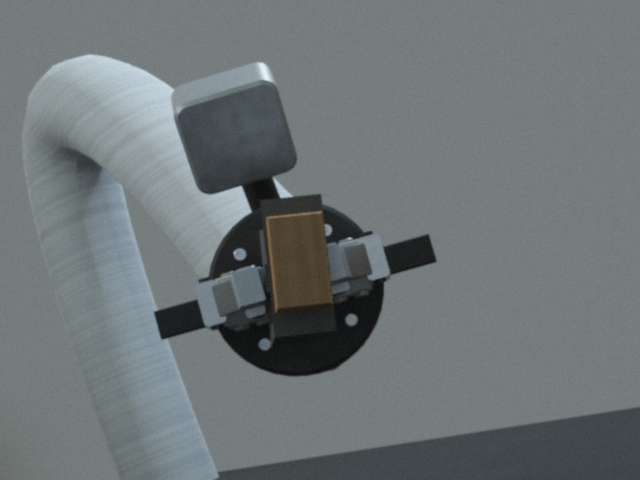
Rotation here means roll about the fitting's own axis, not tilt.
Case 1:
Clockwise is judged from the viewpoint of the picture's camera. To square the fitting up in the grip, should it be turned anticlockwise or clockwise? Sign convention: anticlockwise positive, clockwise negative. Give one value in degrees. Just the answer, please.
+9
